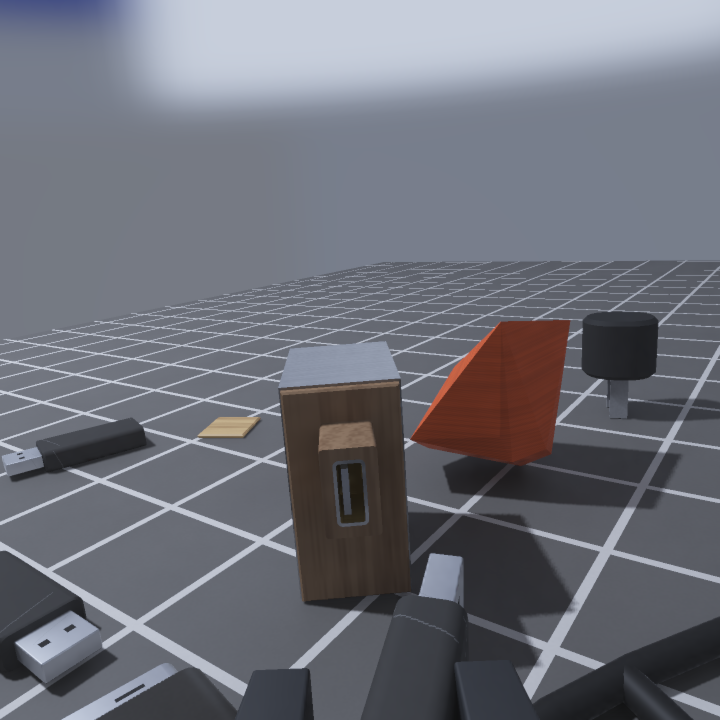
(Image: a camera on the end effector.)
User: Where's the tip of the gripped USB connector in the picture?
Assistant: [447, 591]
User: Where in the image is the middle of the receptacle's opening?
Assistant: [351, 493]
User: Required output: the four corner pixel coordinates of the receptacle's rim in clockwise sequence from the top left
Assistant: [335, 464], [361, 462], [365, 521], [340, 523]
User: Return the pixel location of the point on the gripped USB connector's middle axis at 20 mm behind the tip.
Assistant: [421, 715]
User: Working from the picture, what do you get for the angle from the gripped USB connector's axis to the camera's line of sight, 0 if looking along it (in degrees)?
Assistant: 40 degrees
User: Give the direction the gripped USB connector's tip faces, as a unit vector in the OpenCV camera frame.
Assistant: [0.27, -0.32, 0.91]
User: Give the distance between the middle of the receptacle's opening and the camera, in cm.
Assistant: 11.8 cm
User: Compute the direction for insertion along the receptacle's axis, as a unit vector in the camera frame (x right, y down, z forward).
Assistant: [-0.04, -0.24, 0.97]
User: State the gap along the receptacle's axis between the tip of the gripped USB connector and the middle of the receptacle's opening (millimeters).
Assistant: 33.7 mm
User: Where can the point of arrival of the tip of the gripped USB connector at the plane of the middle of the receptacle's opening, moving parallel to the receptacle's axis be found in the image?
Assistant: [414, 482]
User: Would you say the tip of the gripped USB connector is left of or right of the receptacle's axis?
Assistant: Right
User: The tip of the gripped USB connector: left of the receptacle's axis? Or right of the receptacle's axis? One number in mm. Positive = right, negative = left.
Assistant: +12.3
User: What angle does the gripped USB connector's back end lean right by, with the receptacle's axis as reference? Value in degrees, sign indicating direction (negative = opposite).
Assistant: -19
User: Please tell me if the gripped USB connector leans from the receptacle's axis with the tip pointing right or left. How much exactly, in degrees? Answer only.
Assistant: Right, 19 degrees
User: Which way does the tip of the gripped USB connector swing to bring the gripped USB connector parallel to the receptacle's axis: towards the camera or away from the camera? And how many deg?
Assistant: Away, 2 degrees
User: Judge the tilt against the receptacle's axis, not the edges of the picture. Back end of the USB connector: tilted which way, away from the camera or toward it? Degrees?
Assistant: Away from the camera, 2°
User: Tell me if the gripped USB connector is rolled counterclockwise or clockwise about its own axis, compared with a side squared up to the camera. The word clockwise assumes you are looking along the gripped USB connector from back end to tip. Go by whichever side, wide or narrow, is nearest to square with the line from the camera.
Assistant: Counterclockwise
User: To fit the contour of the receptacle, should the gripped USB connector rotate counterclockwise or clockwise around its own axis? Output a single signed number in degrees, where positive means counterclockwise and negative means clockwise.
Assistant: +1
